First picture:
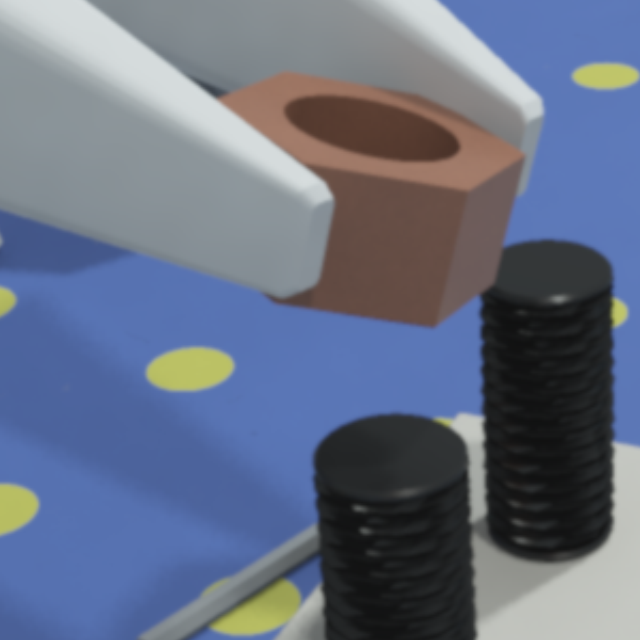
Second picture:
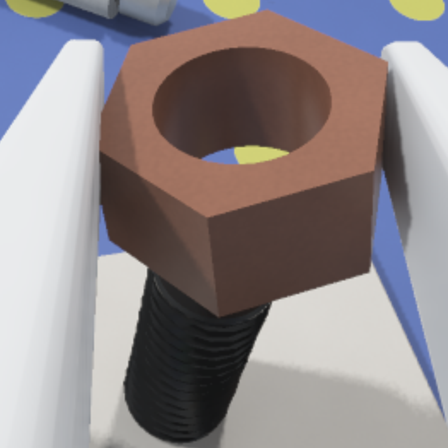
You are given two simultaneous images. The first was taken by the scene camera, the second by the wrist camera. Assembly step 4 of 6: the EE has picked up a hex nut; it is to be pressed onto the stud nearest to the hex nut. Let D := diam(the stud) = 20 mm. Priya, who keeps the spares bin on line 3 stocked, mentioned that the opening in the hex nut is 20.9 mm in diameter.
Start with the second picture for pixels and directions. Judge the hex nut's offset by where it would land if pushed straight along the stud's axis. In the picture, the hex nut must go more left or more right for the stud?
More left
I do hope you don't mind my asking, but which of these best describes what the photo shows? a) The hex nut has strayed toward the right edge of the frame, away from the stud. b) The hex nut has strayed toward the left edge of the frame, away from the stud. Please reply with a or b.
a
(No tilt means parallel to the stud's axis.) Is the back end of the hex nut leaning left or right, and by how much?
Left, 15°
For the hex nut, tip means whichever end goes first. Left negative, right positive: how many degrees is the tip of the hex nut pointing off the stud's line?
15°
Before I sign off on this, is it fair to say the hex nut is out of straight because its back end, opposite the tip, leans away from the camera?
Yes
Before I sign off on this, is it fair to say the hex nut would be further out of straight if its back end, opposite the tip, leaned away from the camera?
Yes
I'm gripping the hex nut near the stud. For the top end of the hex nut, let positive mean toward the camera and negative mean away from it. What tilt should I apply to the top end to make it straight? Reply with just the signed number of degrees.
4
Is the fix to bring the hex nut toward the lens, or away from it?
Away from the lens, 5.5 mm.
